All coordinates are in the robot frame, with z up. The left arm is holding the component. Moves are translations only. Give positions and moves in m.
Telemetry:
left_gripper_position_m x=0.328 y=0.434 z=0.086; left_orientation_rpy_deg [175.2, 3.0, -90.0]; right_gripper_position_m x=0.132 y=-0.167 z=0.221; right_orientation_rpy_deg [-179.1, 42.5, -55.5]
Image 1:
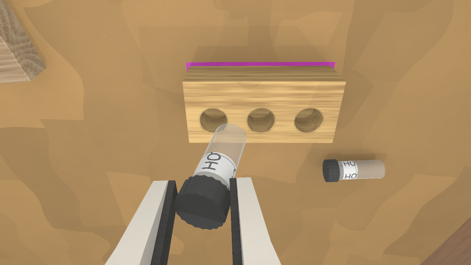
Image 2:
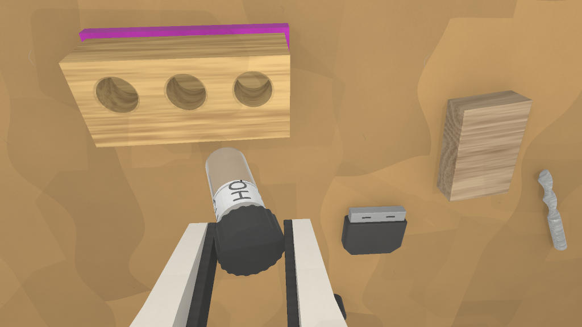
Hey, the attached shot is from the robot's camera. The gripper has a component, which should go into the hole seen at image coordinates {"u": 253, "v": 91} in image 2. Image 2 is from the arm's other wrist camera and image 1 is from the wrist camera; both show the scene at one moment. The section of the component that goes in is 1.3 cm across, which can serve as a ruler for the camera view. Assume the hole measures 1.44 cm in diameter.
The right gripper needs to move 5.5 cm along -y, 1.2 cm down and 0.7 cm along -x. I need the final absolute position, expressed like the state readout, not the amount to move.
x=0.125 y=-0.222 z=0.209
